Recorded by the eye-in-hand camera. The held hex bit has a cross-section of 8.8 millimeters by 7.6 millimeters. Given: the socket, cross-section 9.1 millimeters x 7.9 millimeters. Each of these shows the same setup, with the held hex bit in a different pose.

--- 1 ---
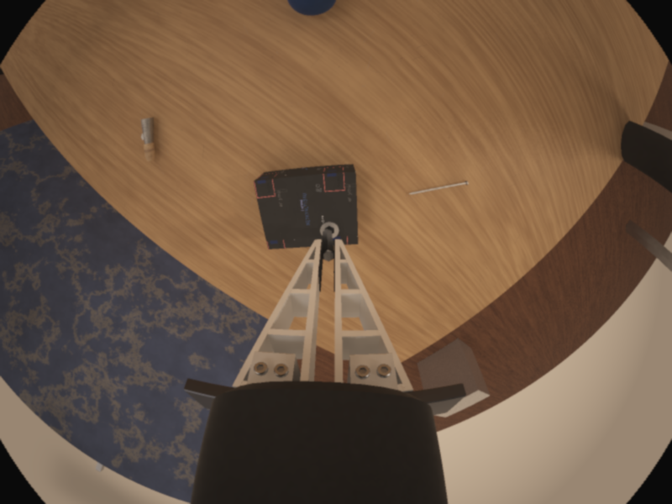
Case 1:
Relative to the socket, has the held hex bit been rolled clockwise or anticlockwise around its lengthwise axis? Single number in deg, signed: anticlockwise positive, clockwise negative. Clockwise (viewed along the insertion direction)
0

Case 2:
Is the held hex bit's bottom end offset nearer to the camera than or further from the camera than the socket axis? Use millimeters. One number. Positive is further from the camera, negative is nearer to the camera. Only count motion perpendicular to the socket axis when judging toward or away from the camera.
1.9

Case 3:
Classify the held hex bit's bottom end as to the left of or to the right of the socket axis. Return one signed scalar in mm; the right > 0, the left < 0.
-1.6
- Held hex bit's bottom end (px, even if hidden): (327, 233)
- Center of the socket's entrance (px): (329, 230)

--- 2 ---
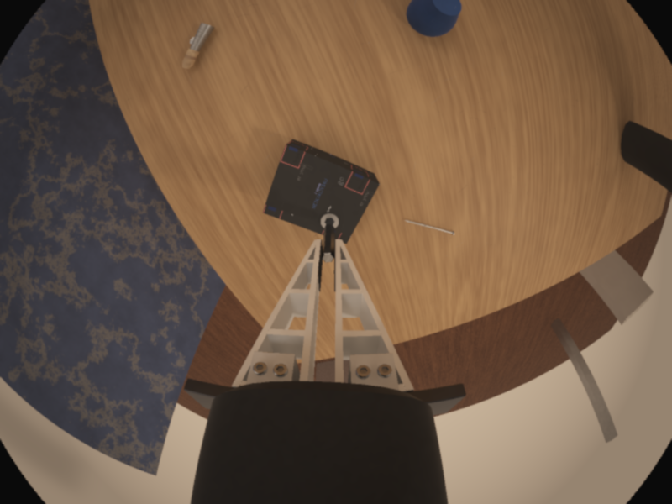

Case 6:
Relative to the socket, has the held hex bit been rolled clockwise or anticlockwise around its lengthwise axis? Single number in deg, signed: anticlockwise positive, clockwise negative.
0

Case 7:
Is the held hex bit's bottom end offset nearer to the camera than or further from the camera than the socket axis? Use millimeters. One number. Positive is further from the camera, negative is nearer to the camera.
0.0

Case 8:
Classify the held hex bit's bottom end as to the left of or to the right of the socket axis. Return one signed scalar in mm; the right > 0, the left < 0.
0.0
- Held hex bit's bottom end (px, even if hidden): (329, 227)
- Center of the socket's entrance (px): (329, 221)

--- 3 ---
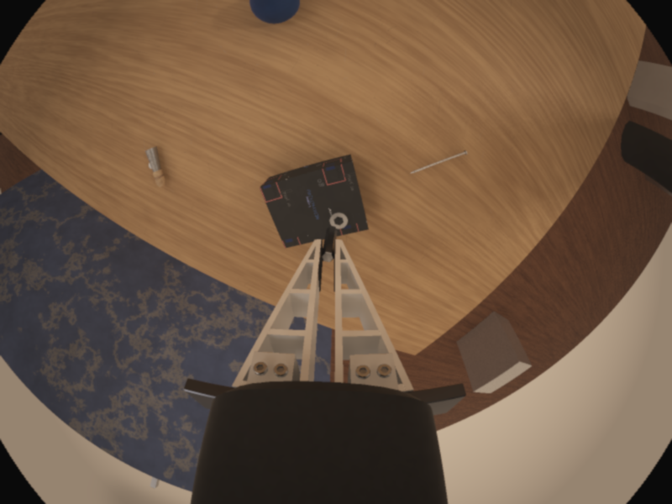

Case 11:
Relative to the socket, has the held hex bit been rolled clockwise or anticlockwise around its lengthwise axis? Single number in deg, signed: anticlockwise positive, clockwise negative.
3

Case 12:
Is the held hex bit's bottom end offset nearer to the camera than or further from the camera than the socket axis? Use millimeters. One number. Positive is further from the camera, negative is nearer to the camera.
1.6

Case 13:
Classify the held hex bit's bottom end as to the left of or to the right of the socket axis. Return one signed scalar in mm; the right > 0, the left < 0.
-5.4
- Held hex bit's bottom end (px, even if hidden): (332, 229)
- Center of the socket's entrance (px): (338, 221)
